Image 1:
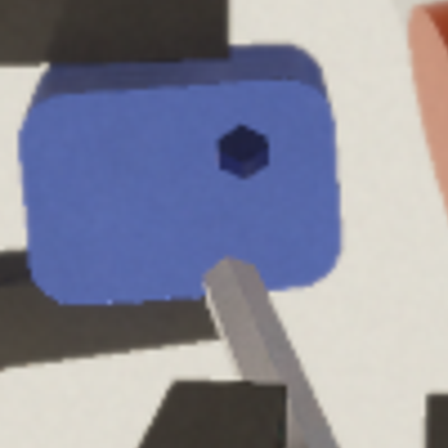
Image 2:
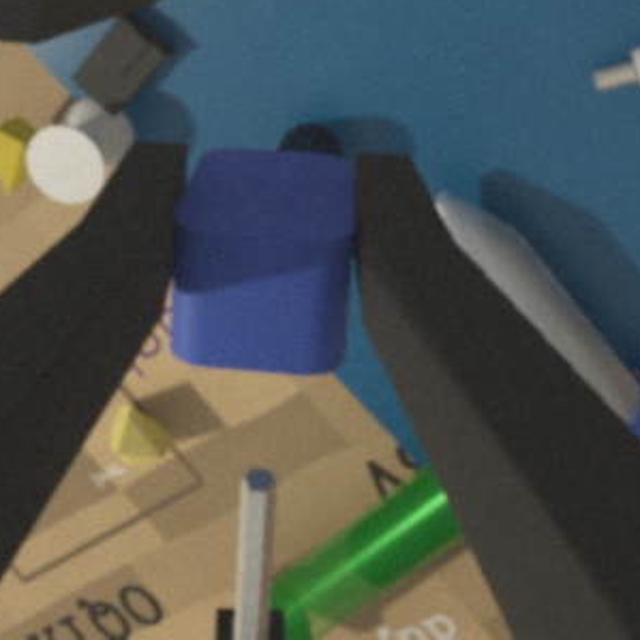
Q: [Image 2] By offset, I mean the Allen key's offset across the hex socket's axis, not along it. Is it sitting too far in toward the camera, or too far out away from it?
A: Too far in toward the camera
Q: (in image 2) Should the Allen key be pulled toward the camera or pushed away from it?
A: pushed
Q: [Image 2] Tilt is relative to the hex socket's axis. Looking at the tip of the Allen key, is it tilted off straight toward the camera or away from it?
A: Toward
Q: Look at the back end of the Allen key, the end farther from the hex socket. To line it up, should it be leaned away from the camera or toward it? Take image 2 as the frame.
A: Toward it
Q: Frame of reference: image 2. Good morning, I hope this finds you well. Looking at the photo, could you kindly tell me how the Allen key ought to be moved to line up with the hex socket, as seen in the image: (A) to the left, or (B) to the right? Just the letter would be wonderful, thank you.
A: B
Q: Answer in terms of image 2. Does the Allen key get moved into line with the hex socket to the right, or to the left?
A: right
